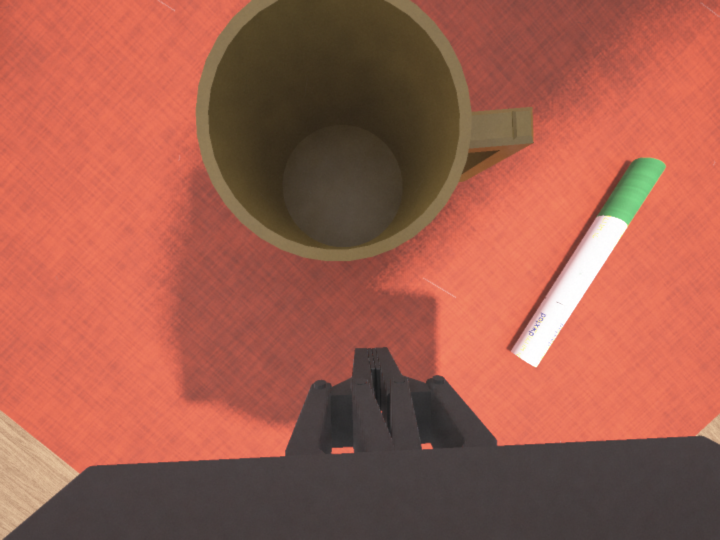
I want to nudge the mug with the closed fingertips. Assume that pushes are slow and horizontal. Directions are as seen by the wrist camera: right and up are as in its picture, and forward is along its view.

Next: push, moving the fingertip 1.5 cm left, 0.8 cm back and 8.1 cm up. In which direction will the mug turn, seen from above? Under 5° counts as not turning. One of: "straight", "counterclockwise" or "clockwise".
clockwise
